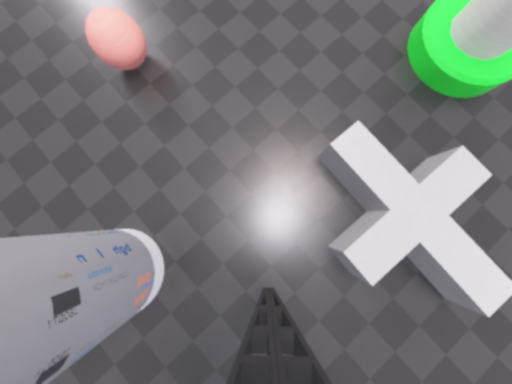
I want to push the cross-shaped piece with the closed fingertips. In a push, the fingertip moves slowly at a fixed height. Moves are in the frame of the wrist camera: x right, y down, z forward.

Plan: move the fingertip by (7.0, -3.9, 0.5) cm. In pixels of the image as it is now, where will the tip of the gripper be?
(359, 240)

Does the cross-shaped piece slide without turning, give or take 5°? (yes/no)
yes

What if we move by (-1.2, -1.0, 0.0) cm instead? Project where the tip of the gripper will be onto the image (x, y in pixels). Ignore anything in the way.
(252, 281)

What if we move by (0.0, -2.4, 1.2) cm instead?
(267, 257)

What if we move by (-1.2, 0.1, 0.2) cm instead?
(252, 294)

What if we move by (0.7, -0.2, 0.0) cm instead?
(277, 291)

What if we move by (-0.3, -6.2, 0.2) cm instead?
(263, 211)

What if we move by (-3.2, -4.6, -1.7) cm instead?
(221, 236)
